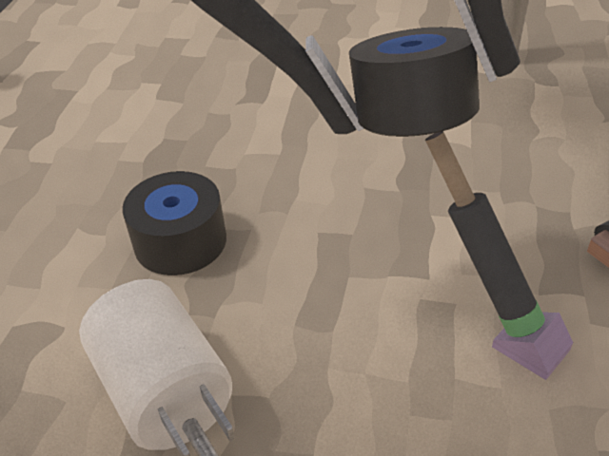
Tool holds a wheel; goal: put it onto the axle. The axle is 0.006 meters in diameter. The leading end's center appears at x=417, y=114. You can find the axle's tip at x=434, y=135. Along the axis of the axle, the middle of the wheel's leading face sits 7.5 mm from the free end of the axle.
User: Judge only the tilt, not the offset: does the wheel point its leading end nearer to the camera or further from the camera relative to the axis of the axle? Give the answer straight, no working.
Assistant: Further
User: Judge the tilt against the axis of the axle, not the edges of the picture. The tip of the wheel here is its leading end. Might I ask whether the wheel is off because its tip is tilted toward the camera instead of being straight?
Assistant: No
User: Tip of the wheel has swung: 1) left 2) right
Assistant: 1
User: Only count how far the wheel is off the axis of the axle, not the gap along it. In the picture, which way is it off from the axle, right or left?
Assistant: left
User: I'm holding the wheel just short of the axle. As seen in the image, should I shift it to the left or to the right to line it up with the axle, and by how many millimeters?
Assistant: To the right, 1.6 mm
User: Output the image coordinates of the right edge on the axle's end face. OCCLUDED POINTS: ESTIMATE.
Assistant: x=443, y=131
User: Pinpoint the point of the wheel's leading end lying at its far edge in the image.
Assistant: x=412, y=96
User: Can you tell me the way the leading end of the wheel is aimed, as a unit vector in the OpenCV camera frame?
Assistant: [0.16, 0.88, 0.46]
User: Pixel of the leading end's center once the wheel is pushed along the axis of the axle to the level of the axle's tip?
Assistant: x=428, y=137
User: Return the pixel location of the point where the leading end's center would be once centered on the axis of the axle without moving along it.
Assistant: x=423, y=113
